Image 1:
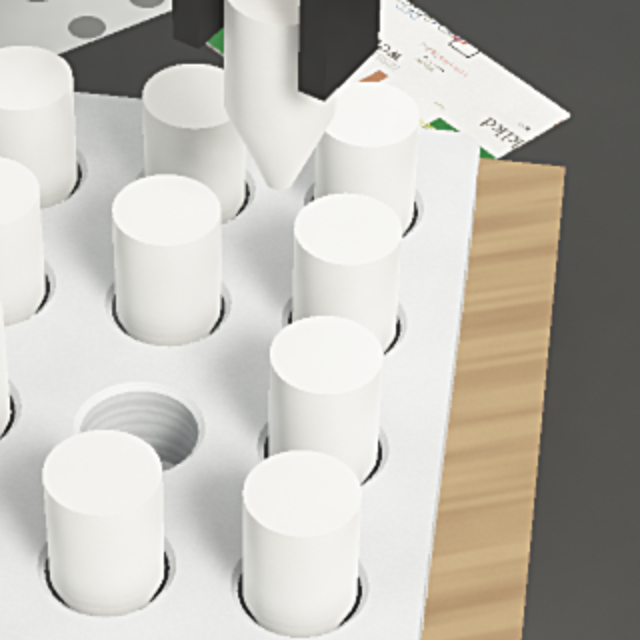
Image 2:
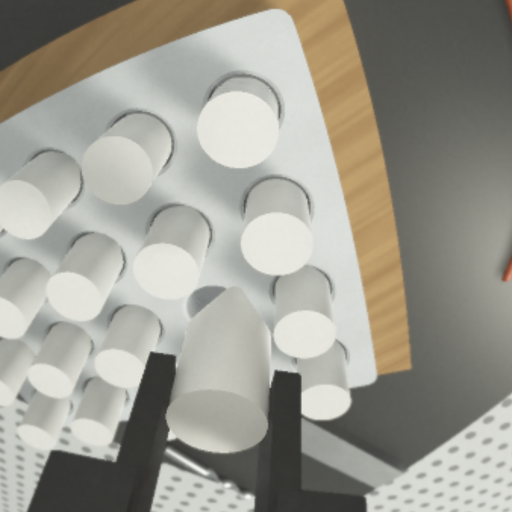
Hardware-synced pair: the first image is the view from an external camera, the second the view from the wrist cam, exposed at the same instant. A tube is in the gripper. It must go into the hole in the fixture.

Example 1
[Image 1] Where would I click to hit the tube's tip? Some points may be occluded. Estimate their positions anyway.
(278, 180)

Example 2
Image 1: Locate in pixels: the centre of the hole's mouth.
(139, 427)

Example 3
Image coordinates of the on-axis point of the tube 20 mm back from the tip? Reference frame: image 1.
(280, 103)

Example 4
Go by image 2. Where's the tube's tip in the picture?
(234, 293)

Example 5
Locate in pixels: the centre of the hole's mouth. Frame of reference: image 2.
(214, 310)

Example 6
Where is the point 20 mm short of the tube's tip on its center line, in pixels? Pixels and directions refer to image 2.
(228, 339)

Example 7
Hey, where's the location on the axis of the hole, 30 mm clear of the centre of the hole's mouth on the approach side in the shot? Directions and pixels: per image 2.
(204, 360)

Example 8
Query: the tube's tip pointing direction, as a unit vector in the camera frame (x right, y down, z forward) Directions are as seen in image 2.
[0.13, -0.66, 0.74]

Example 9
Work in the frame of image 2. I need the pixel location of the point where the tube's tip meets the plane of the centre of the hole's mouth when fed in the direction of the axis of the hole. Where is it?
(243, 228)

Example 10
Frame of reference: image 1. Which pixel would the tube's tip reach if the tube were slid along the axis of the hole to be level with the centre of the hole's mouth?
(276, 328)

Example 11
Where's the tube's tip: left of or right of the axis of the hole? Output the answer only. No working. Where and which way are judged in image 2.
Right

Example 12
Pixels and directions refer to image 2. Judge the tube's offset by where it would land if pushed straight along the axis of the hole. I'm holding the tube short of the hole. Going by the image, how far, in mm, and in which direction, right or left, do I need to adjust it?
5.9 mm, left

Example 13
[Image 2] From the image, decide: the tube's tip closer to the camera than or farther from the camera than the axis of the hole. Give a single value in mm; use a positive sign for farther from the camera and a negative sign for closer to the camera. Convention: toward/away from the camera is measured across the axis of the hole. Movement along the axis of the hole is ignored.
-40.7

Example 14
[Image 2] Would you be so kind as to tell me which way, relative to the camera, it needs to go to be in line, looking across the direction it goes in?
Away from the camera

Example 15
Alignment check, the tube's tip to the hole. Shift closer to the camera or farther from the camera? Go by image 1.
Closer

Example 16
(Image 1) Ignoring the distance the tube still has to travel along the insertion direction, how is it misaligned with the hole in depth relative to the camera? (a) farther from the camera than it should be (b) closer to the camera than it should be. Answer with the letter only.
a

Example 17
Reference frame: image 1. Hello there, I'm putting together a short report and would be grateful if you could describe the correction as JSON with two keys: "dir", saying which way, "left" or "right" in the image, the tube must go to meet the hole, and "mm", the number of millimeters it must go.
{"dir": "left", "mm": 28.7}

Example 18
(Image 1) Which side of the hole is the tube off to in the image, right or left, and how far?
Right, 28.7 mm
